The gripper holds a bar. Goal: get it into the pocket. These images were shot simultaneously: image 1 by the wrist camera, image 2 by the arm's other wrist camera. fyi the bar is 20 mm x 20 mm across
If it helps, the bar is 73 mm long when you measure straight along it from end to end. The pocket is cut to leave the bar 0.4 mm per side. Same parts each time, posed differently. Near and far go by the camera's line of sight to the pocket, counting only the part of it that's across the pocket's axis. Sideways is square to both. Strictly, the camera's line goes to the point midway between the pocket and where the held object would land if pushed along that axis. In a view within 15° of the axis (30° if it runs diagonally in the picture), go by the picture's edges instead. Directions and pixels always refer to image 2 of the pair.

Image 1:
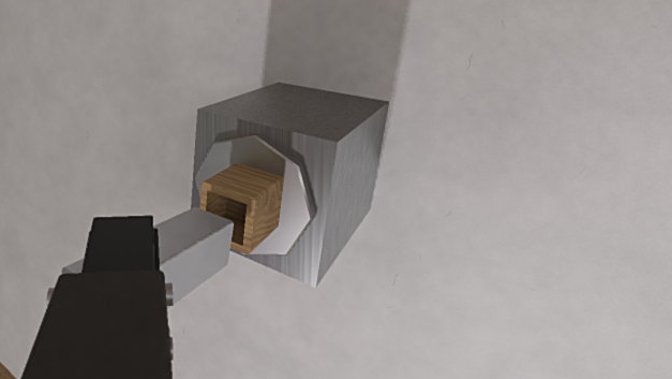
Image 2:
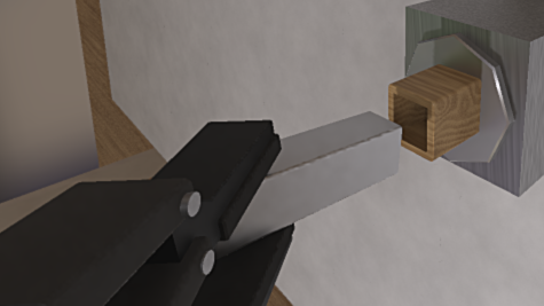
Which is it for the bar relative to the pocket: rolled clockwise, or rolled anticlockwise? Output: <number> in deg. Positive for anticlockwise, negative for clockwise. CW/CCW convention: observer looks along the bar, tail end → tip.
0.0

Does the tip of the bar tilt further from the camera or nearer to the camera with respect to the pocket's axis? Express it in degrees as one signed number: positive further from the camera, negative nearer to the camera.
+4.3
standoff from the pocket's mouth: 17.8 mm

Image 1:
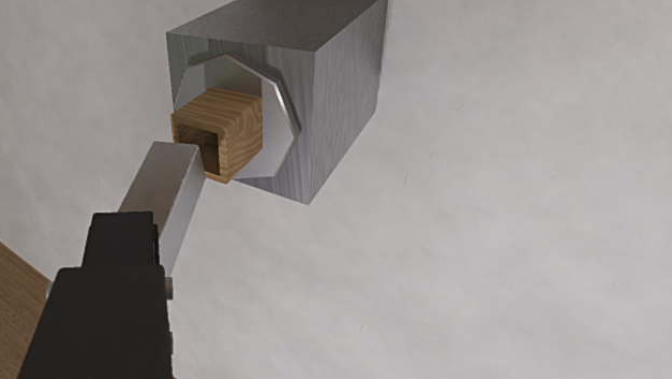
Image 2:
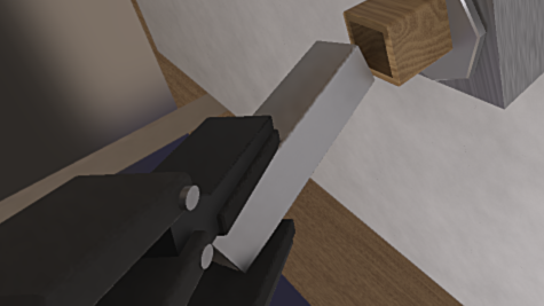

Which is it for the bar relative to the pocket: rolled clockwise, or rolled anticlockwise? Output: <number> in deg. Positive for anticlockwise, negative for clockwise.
0.0

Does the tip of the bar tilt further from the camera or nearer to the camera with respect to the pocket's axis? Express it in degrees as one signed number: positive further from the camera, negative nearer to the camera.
+7.1
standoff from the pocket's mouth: 10.8 mm

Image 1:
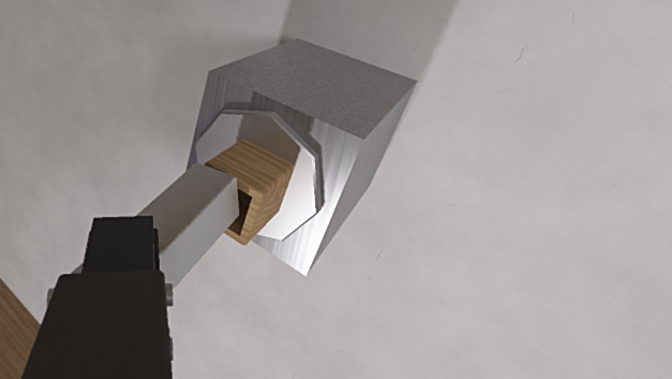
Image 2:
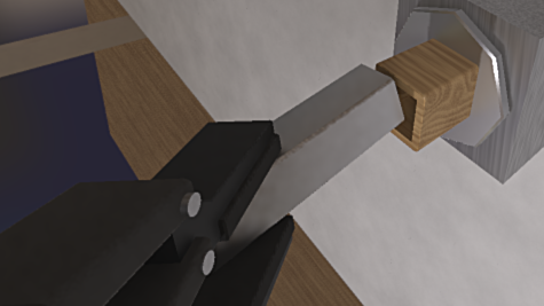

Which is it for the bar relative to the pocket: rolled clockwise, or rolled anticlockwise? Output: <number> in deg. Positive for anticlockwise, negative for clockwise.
+12.8

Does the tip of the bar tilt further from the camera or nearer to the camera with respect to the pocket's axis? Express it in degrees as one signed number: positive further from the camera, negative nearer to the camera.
-8.3
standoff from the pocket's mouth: 5.1 mm
